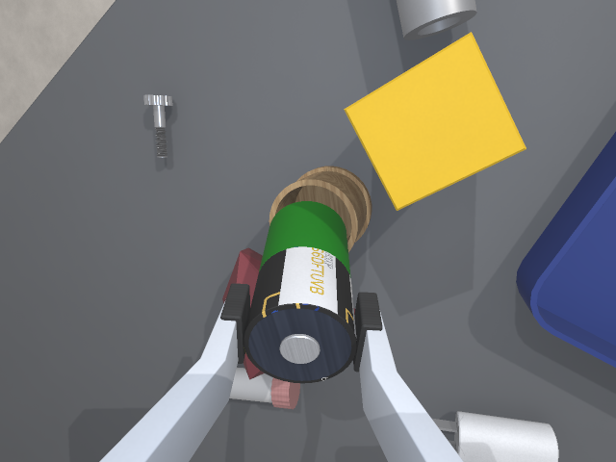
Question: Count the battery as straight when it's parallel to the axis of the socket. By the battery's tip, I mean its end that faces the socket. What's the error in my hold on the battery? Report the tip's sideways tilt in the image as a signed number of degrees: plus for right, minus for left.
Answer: -12.5°
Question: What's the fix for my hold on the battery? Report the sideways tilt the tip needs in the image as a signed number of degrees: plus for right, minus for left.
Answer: 12.5°
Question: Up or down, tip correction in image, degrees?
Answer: Down 16.2°
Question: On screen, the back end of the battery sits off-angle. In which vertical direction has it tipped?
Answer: Down
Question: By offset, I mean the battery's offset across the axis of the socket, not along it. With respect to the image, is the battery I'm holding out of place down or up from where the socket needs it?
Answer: down
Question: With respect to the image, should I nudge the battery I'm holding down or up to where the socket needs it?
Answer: up
